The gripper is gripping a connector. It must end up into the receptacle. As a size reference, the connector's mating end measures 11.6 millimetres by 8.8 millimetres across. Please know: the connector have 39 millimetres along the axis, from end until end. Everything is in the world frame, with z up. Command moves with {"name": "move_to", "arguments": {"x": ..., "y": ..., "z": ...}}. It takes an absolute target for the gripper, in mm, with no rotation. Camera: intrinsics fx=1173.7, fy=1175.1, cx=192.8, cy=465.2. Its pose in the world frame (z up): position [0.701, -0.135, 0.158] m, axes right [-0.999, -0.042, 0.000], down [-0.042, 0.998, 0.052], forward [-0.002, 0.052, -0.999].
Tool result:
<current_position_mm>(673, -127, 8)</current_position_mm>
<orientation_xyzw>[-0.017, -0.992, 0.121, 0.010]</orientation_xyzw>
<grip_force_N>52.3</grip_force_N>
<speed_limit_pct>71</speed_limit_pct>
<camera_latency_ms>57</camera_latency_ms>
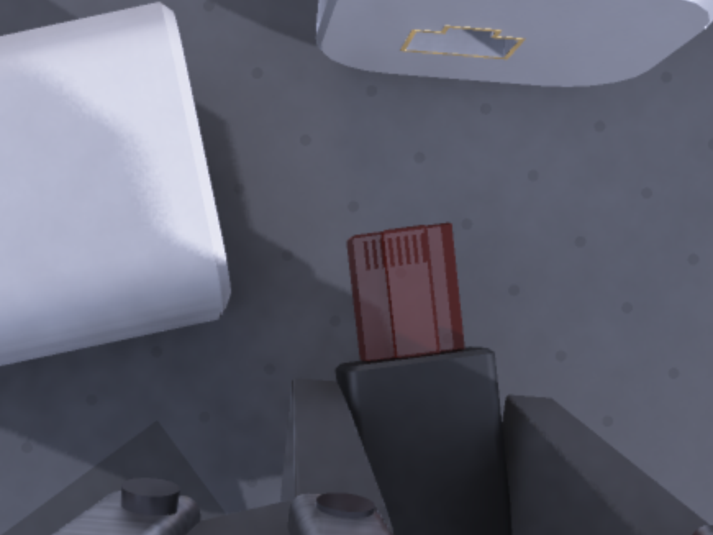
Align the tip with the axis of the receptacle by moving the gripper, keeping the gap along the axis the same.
{"name": "move_to", "arguments": {"x": 667, "y": -127, "z": 8}}

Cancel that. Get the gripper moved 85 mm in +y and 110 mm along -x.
{"name": "move_to", "arguments": {"x": 563, "y": -42, "z": 8}}
